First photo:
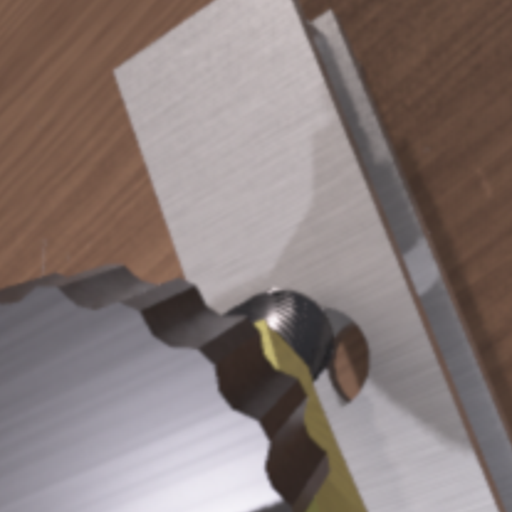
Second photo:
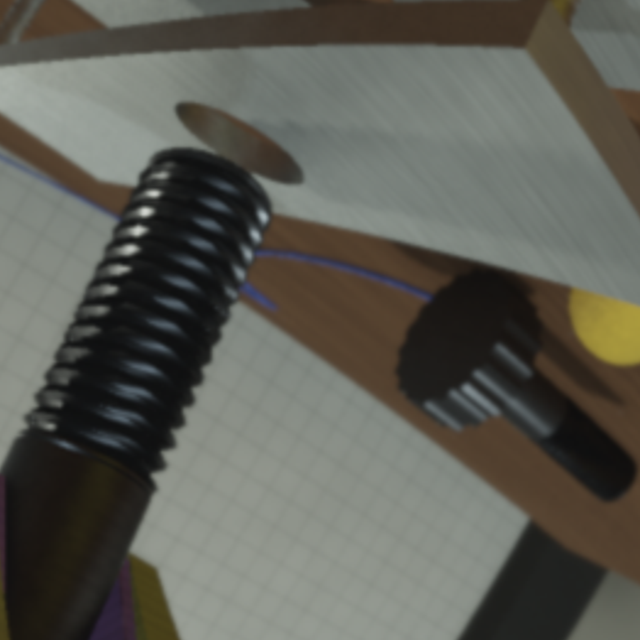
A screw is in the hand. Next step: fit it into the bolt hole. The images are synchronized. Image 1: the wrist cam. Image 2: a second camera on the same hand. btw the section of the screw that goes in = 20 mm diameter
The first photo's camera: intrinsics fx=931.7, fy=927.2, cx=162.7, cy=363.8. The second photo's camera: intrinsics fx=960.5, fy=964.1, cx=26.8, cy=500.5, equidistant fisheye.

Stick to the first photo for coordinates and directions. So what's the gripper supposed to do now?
Swing the screw's tail end 13° up in the image and 12° away from the camera, pivoting on its tip. Move the screw 4 mm down in the image and 5 mm towards the camera. Then push it straight in.
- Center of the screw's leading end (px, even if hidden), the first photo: [283, 338]
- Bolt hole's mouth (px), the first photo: [318, 360]
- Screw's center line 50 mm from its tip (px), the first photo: [195, 411]
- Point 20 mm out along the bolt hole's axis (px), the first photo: [273, 357]
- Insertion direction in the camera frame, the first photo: [0.53, 0.02, 0.85]
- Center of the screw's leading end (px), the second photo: [210, 187]
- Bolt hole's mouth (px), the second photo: [239, 144]
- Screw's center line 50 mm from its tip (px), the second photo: [66, 504]
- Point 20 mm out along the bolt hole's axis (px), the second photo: [167, 266]
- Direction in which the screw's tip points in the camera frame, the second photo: [0.42, -0.90, 0.15]
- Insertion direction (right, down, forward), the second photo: [0.50, -0.85, -0.14]
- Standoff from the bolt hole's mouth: 6 mm
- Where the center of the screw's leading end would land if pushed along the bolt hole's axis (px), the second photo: [230, 152]
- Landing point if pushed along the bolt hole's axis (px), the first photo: [296, 340]
